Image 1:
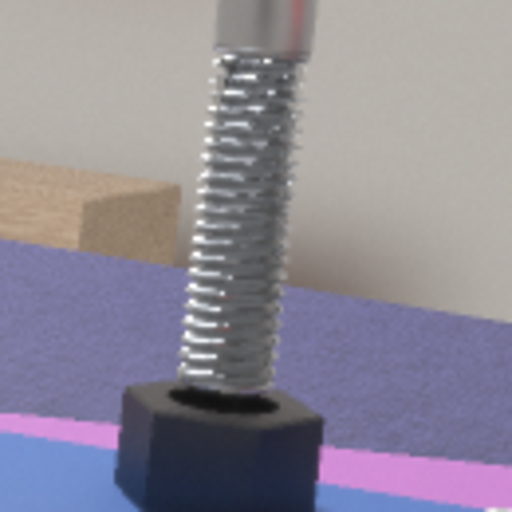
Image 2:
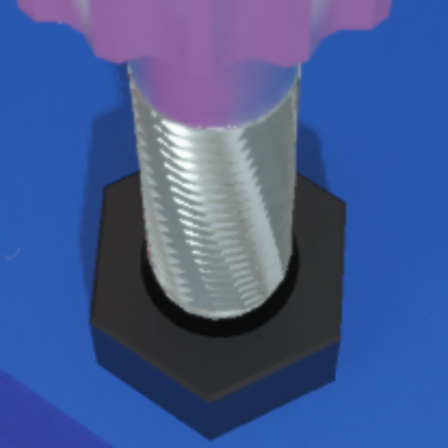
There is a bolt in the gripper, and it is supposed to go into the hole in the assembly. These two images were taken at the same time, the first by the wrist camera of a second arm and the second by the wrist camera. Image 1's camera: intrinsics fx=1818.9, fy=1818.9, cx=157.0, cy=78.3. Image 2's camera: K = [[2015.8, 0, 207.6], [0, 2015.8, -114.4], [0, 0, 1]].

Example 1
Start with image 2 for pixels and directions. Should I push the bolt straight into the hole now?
Yes. It's lined up and straight, so slide it straight in.

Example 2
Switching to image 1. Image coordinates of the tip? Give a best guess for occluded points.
(225, 383)

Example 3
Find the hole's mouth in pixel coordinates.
(223, 400)

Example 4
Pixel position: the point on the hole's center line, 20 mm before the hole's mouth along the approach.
(241, 232)

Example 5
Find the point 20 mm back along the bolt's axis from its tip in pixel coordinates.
(244, 215)

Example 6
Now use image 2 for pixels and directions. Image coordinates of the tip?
(219, 252)

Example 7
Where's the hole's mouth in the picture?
(219, 259)

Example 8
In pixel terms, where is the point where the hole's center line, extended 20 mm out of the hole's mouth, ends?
(218, 170)

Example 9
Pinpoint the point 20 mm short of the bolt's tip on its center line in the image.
(217, 160)

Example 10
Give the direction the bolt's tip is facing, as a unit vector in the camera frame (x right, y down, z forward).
[0.01, 0.50, 0.87]

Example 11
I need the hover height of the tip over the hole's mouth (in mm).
2.0 mm

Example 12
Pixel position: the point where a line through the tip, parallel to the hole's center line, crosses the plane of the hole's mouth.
(219, 259)

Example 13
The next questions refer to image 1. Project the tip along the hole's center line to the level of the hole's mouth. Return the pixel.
(223, 400)
